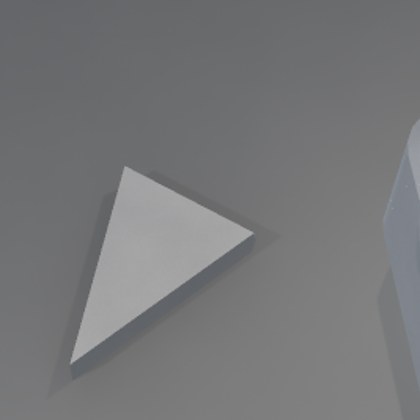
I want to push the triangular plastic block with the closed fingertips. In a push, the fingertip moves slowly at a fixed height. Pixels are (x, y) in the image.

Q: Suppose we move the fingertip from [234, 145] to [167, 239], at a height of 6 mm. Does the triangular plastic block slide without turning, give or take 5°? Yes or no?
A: Yes
